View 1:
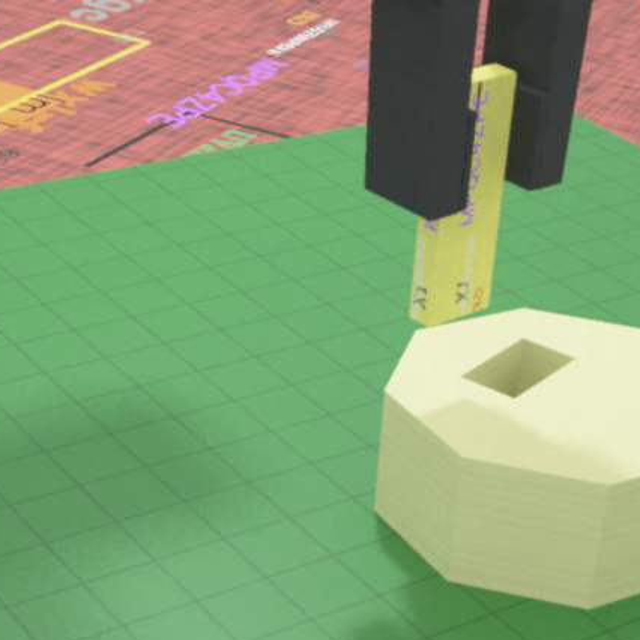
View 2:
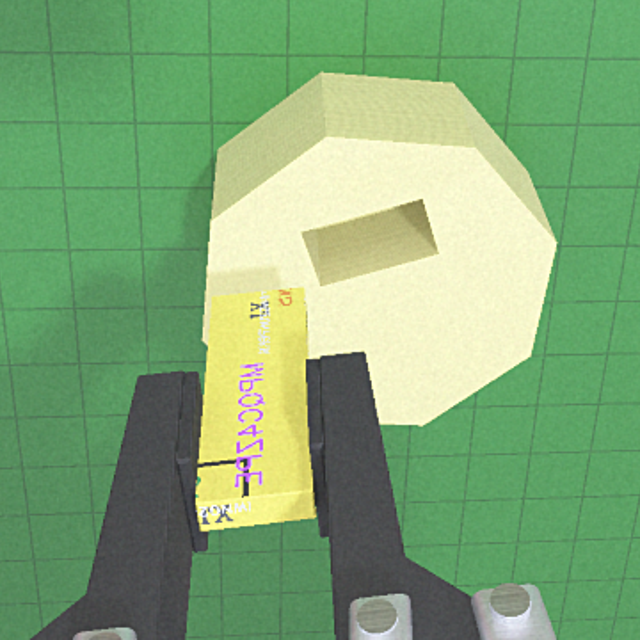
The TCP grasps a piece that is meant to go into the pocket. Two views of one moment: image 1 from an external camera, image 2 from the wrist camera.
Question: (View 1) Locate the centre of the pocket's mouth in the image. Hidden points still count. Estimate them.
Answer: (519, 367)
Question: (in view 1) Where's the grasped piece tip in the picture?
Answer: (448, 312)
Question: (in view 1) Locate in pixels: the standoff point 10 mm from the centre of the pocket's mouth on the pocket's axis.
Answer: (524, 323)
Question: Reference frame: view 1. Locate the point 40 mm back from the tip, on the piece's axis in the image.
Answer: (470, 116)
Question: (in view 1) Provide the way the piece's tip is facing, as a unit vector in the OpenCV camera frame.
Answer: [-0.09, 0.86, 0.51]
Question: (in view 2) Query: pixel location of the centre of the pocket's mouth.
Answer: (370, 243)
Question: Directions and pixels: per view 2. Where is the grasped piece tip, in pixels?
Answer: (260, 303)
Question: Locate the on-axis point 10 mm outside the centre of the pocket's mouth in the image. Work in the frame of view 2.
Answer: (374, 273)
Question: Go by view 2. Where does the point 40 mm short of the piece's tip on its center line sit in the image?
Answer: (257, 470)
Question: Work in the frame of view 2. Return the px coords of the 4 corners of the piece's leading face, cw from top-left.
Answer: (212, 295), (304, 285), (307, 310), (216, 320)
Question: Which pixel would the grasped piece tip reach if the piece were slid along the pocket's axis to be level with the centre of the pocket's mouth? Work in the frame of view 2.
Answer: (261, 247)
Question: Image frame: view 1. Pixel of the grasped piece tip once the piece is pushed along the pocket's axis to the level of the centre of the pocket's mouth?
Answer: (440, 392)
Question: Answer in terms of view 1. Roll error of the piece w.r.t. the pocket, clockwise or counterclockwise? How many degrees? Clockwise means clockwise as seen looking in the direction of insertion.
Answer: clockwise, 12°
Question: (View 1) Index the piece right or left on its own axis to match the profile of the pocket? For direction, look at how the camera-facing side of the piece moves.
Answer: right
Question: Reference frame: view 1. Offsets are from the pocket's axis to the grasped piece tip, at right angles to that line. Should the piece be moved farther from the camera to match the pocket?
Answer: Yes
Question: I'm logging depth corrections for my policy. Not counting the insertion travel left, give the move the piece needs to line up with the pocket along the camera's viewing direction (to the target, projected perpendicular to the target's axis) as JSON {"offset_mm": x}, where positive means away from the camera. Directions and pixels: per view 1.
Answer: {"offset_mm": 14.5}
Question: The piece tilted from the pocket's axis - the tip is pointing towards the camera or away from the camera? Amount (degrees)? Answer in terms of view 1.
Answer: 0°
